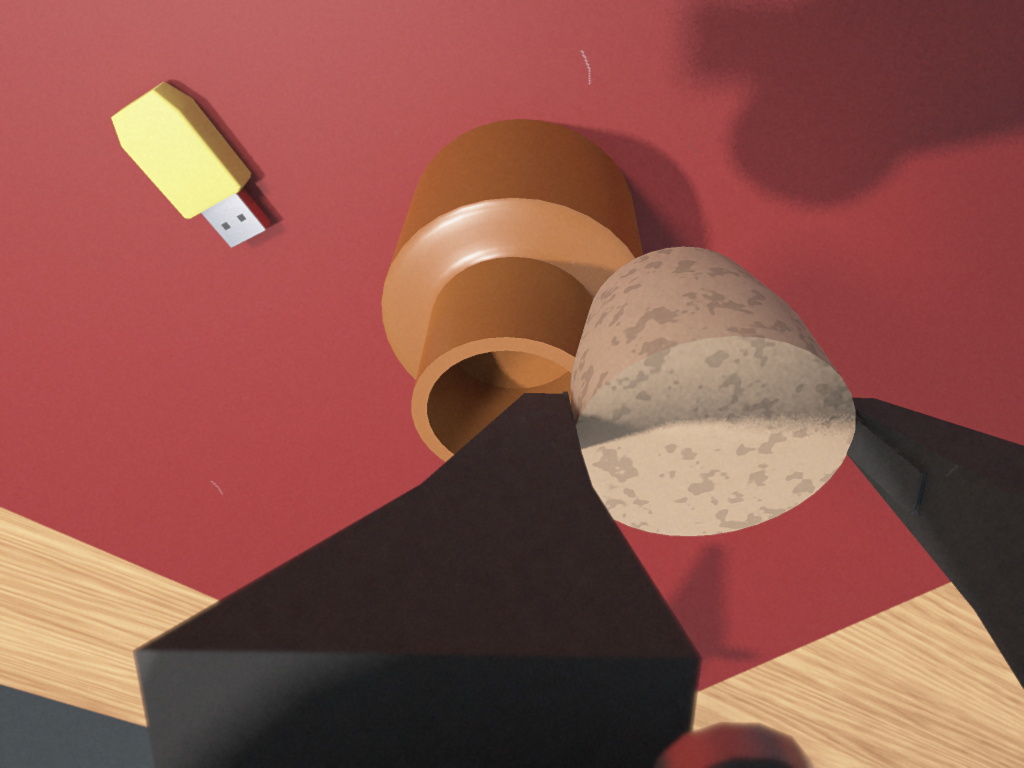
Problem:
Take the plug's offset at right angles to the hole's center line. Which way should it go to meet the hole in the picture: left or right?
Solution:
Left
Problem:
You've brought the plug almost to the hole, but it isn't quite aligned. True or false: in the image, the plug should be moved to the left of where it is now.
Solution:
True
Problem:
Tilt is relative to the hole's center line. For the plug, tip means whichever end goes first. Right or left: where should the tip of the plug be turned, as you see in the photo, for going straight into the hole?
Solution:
right
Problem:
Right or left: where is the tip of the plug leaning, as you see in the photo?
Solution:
left
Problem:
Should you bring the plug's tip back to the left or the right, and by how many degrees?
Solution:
The right, 2.6°
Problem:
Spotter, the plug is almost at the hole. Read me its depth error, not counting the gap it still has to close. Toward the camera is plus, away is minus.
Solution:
+29.1 mm
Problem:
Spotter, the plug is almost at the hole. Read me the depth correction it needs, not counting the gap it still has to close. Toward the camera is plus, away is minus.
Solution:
-29.1 mm
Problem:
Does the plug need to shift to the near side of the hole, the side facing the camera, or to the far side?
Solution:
far
